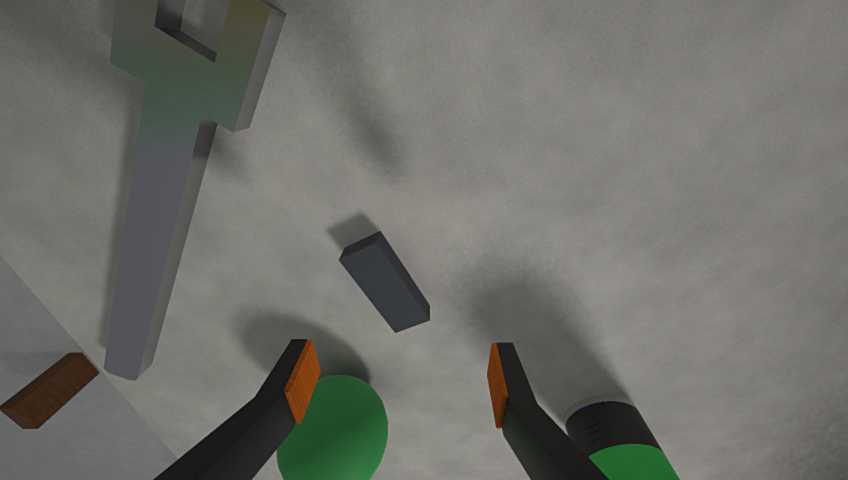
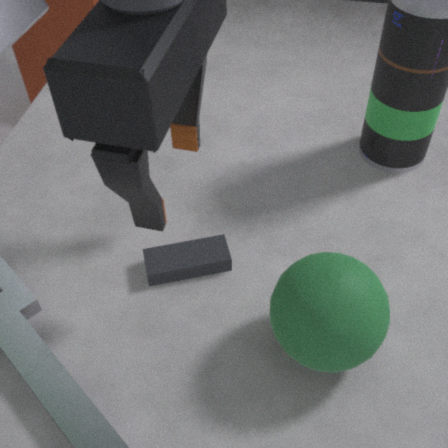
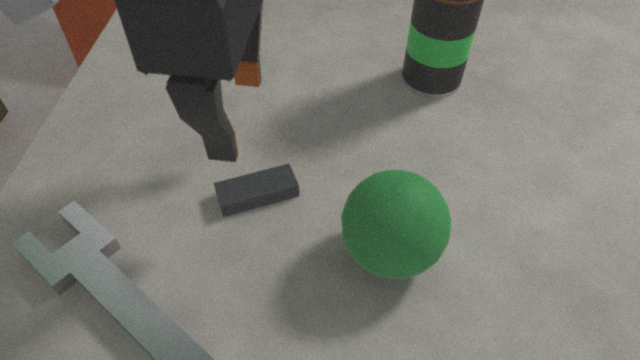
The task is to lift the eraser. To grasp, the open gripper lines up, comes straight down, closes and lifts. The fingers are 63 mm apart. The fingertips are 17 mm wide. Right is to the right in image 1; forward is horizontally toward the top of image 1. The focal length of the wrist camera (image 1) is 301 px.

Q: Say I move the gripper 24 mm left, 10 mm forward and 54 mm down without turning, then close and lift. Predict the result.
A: It's held firmly, and lifts cleanly.
